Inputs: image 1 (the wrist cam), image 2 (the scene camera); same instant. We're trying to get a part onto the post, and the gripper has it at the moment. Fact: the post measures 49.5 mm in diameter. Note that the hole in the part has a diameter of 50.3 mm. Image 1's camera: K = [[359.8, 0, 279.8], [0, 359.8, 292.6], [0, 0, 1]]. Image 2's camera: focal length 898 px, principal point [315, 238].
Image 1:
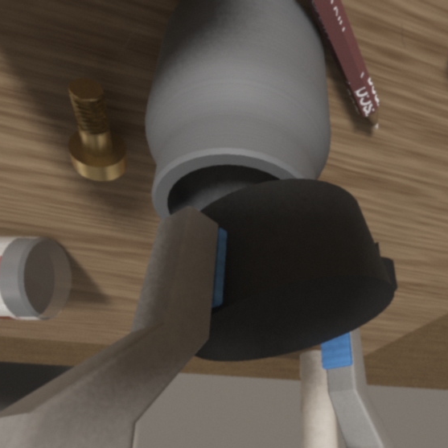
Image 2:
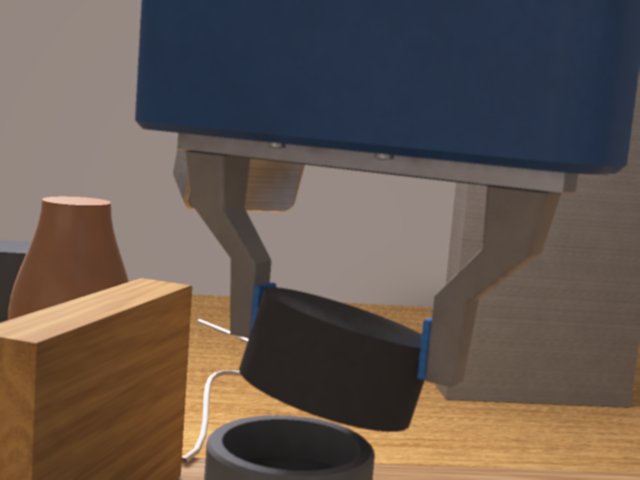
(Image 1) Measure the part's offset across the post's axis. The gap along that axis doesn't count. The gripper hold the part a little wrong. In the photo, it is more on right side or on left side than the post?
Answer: Right side
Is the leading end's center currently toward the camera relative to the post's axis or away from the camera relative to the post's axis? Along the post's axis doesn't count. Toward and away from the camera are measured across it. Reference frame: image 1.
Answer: toward
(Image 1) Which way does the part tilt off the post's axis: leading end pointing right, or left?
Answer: left
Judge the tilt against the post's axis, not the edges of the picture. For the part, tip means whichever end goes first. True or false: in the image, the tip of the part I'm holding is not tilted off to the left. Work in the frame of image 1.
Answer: False
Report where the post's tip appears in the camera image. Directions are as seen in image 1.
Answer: [235, 214]
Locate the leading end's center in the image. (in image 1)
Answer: [269, 245]
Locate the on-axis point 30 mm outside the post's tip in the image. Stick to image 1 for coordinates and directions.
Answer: [230, 304]
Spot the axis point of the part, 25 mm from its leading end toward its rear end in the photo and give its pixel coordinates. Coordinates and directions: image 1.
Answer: [292, 326]
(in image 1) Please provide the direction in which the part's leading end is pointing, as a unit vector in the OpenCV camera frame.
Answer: [-0.24, -0.89, 0.39]
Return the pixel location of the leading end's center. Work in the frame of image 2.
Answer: [324, 395]
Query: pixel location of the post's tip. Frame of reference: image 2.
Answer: [291, 443]
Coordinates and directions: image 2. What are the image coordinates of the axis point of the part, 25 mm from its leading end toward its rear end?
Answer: [350, 316]
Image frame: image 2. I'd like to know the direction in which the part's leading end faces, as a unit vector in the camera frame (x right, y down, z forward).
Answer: [-0.31, 0.95, 0.06]
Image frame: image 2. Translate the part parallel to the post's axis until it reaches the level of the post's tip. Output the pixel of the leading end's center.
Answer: [320, 437]
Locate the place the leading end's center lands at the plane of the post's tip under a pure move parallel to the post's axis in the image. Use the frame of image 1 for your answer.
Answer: [270, 208]
